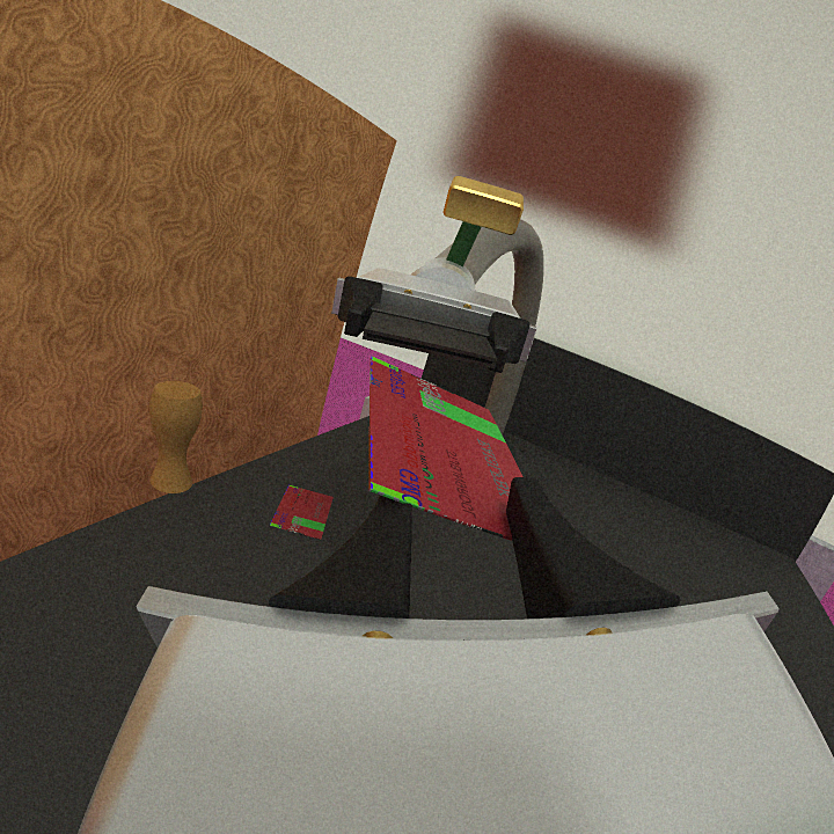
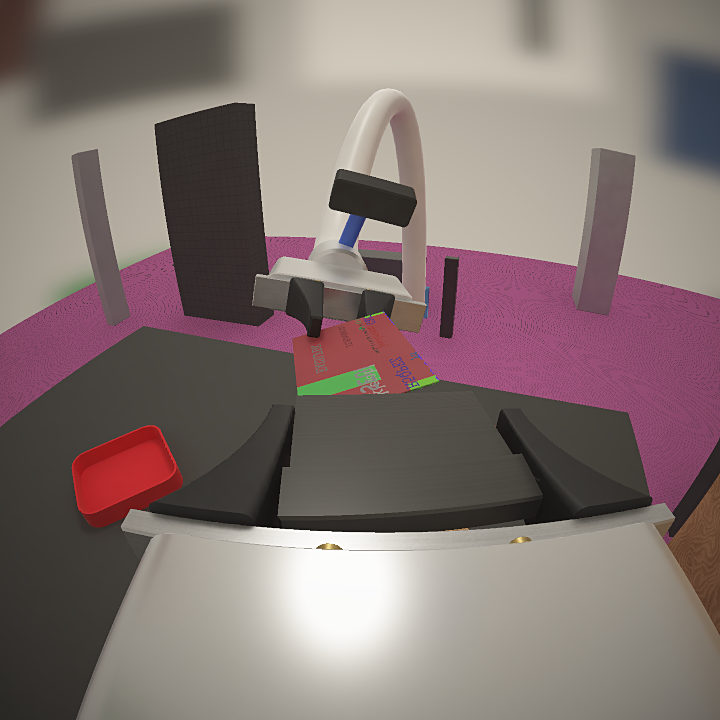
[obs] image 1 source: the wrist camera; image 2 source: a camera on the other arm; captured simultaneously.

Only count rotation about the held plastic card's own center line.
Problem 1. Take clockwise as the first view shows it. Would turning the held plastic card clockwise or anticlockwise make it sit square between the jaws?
Anticlockwise
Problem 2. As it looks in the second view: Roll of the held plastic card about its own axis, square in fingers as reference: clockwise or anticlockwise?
Anticlockwise
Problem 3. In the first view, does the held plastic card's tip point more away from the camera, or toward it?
Away
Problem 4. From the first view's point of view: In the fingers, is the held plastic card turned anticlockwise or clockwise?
Clockwise
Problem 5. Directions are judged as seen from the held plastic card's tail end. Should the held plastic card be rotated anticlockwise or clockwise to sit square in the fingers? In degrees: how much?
25° anticlockwise
